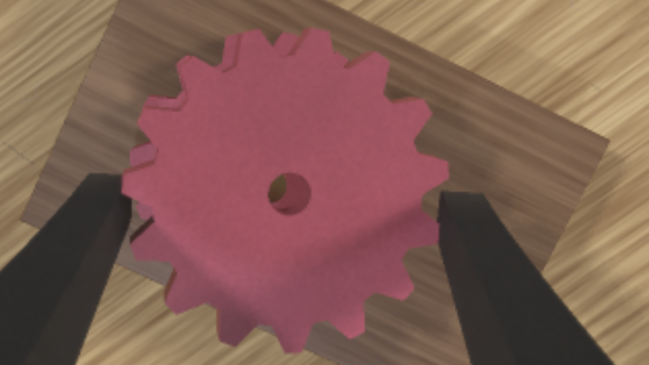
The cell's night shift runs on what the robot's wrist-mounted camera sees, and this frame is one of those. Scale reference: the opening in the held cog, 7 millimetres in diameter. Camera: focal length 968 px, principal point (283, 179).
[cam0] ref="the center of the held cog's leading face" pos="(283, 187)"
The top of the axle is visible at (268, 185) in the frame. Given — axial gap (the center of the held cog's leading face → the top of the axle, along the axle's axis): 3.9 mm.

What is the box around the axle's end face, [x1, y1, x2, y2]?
[250, 167, 286, 203]
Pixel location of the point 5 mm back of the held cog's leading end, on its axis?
(287, 192)
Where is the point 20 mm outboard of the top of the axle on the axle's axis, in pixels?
(272, 204)
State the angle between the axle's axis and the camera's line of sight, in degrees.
8°
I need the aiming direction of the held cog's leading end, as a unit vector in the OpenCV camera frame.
[-0.15, -0.14, 0.98]
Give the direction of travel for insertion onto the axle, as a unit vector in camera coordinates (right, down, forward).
[-0.04, -0.14, 0.99]
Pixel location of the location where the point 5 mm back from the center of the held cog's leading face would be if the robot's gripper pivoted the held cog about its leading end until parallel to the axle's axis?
(284, 192)
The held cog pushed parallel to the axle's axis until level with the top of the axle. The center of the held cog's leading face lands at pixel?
(282, 184)
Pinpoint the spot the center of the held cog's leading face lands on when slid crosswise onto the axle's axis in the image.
(269, 188)
